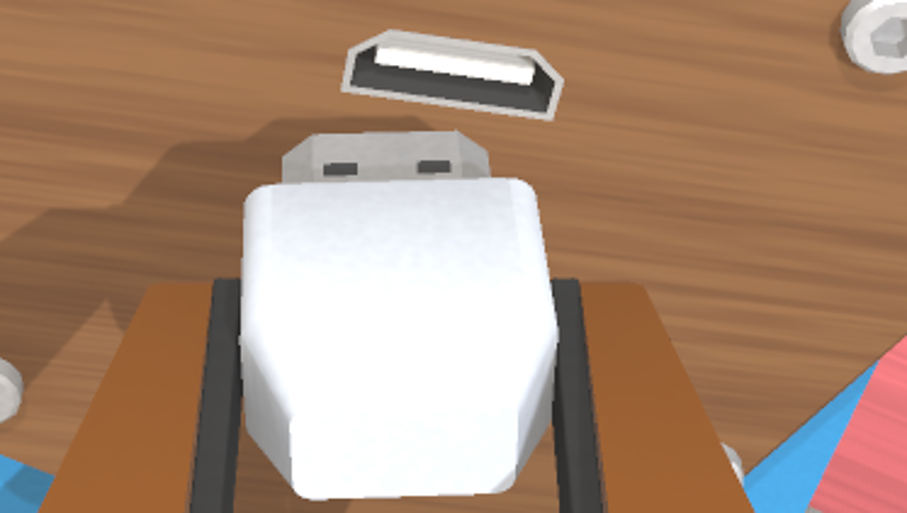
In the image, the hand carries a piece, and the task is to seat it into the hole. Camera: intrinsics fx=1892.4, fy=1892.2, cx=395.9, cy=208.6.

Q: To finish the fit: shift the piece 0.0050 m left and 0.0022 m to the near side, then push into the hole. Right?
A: No. That move goes the wrong way. Swing the piece's back end 2.6° left and 2.8° to the far side, pivoting on its tip. Twist it 10.0° clockwise, as seen from its back end. Shift the piece 0.0050 m right and 0.0022 m to the near side. Then push it straight in.

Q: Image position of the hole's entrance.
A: [455, 73]

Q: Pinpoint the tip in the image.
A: [384, 156]

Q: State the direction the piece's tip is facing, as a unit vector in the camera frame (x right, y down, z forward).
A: [-0.04, -0.62, 0.78]

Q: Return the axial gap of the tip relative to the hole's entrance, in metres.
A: 0.0065 m

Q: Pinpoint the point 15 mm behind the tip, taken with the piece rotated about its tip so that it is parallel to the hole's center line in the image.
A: [383, 309]

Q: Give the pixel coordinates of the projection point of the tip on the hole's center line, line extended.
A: [457, 131]

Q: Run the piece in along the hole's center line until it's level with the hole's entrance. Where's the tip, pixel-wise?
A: [385, 98]
